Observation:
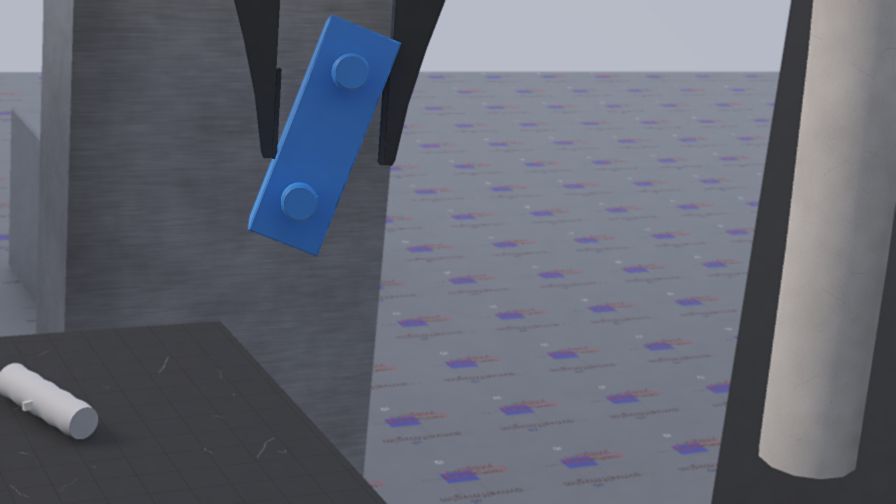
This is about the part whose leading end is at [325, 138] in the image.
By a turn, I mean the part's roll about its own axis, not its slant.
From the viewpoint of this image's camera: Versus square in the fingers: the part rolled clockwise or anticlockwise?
Clockwise
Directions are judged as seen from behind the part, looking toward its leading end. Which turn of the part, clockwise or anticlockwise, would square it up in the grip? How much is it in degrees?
18° clockwise
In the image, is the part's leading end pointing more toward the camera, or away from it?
Toward
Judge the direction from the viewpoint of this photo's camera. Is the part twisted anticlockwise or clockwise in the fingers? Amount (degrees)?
18° clockwise
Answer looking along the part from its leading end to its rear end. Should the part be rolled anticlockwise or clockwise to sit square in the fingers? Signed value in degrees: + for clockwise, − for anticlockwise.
-18
